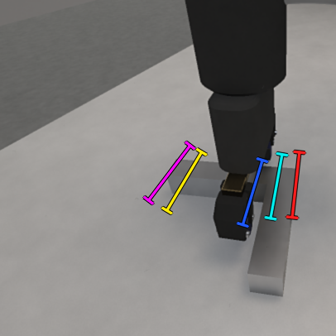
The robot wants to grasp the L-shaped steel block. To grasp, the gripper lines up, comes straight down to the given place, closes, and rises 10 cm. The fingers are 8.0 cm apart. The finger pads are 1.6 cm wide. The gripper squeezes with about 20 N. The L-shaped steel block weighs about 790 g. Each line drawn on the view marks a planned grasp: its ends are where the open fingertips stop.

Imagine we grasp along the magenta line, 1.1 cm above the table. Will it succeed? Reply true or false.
false
